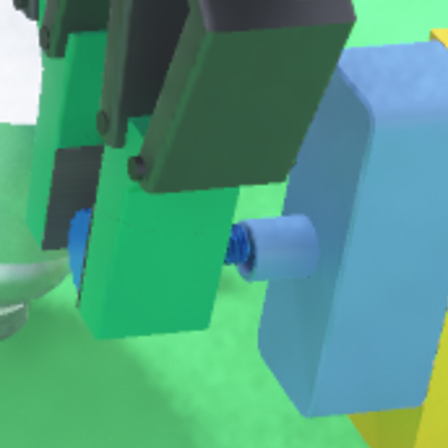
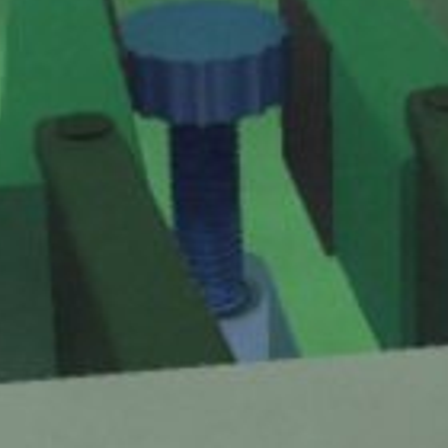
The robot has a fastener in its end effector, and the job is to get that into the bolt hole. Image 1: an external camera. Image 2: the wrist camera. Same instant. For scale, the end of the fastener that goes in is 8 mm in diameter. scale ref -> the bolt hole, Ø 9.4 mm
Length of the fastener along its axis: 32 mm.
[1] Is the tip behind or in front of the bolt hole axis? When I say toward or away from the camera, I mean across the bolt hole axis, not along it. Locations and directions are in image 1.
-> in front
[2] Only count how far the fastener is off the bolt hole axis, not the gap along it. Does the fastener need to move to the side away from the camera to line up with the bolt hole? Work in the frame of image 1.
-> Yes
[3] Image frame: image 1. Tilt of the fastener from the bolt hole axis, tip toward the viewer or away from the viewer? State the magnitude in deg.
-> 0.0°
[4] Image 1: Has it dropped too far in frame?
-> No
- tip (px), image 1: (241, 243)
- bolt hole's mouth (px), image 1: (244, 251)
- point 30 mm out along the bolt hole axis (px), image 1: (97, 264)
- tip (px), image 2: (209, 295)
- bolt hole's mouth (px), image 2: (212, 294)
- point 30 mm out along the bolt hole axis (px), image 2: (204, 46)
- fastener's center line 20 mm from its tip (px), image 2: (203, 129)
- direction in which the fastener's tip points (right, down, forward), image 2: [0.06, 0.96, 0.26]
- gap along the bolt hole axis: 1 mm
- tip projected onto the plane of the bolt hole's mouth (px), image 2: (209, 305)
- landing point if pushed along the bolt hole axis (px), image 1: (247, 243)
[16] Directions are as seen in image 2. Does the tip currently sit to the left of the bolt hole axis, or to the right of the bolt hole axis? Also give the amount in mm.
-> 0 mm
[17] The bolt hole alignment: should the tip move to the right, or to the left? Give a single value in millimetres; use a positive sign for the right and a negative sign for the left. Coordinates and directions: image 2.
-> 0
